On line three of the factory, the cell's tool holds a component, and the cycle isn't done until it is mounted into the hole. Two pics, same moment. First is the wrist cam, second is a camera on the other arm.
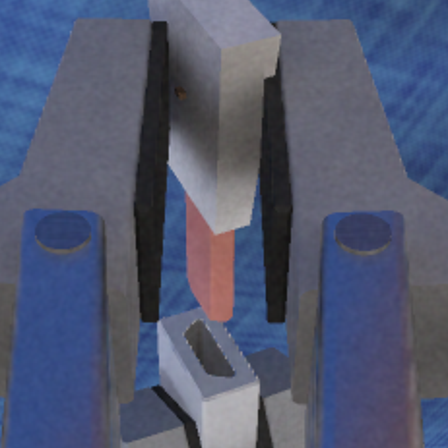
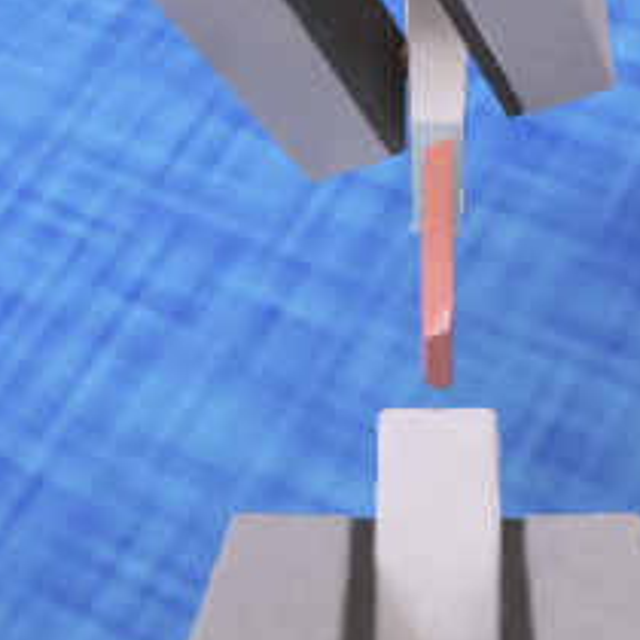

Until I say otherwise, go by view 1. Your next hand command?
It's lined up and straight, so slide it straight in.
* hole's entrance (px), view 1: [207, 349]
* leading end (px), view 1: [207, 302]
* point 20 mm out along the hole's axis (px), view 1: [207, 252]
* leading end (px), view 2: [438, 361]
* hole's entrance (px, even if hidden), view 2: [437, 467]
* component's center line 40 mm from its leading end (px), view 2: [437, 31]
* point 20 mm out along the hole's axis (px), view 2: [437, 268]
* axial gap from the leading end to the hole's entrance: 10.2 mm
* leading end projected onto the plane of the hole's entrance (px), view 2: [438, 467]
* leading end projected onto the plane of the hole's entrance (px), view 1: [207, 349]
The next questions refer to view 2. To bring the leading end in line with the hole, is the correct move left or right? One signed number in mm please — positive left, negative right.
0.0
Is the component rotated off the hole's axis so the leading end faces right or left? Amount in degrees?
0 degrees
